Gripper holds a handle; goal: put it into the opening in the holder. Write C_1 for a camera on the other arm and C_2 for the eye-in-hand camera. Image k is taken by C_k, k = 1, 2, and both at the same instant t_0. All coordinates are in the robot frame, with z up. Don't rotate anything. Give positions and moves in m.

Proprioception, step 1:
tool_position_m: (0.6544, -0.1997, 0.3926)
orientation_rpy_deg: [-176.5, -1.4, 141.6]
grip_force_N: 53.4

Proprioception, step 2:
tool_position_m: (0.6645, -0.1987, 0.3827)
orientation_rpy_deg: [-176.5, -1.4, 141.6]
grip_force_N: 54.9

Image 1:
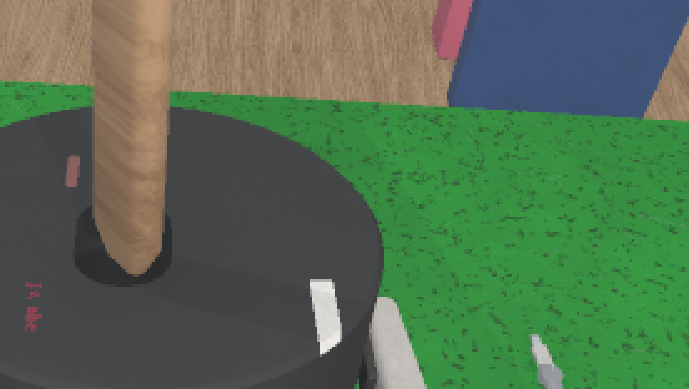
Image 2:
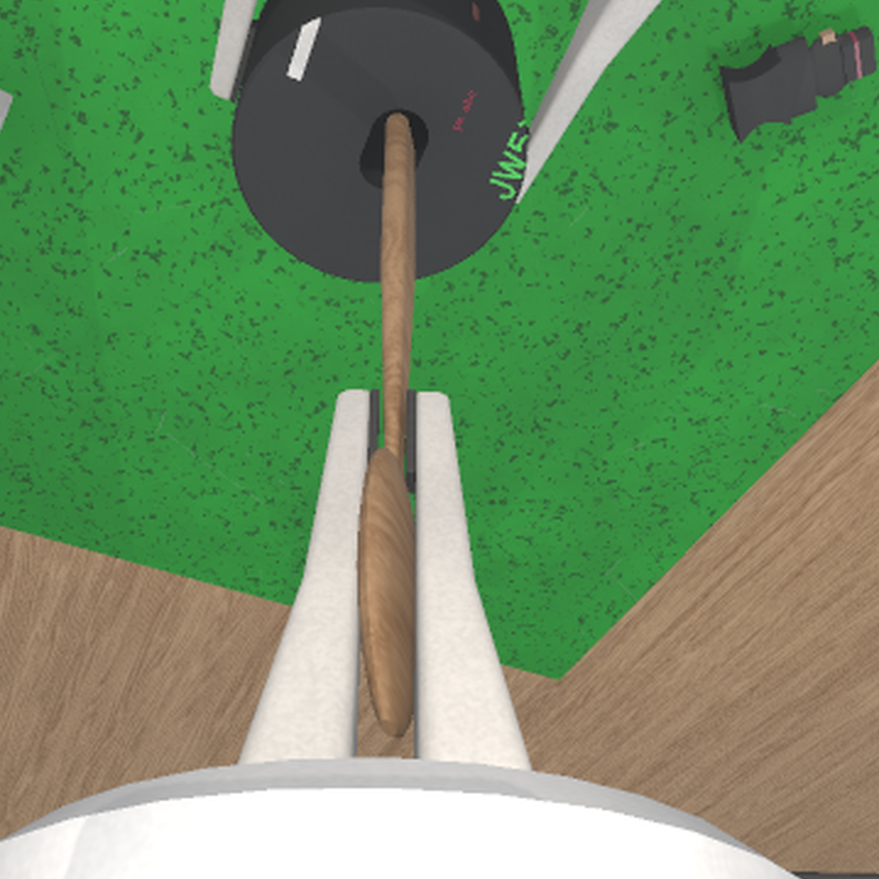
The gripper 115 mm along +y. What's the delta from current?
(0.0000, 0.1150, 0.0000)
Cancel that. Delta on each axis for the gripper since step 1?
(0.0101, 0.0010, -0.0099)
